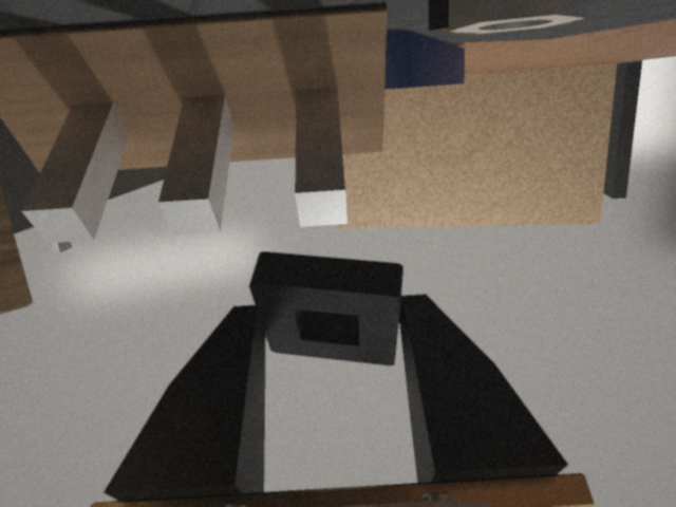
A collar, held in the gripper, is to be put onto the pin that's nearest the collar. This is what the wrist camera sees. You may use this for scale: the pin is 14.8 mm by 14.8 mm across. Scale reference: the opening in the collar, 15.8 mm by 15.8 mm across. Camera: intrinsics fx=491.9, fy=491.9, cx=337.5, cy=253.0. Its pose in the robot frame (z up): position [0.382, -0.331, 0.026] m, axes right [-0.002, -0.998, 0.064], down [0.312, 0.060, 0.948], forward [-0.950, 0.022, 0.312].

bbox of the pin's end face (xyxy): [294, 190, 347, 226]
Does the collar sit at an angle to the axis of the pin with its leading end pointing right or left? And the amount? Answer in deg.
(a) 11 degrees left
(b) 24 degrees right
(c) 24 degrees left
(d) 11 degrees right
d
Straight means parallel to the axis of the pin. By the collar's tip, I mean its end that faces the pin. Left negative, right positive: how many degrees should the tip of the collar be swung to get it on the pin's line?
-11°
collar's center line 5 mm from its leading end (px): (330, 312)
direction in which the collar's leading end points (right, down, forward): [0.14, -0.78, 0.60]
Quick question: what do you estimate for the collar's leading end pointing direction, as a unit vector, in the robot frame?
[-0.82, -0.18, -0.55]
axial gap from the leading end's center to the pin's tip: 31.8 mm
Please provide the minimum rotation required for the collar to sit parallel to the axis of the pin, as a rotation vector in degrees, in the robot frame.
[6, 0, -9]
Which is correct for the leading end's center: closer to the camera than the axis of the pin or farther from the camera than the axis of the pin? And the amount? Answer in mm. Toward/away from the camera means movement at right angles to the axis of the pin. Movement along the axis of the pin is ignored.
closer, 0.3 mm
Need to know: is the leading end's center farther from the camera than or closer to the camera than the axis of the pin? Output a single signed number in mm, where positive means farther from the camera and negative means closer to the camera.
-0.3
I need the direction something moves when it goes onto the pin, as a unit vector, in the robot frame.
[-0.83, 0.01, -0.56]
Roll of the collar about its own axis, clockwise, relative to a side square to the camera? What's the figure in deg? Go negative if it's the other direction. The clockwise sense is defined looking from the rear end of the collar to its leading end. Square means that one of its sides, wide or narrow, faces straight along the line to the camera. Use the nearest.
-9
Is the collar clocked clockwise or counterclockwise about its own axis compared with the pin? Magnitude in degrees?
0 degrees
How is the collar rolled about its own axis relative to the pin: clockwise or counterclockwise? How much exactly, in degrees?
0 degrees
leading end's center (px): (333, 296)
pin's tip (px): (321, 209)
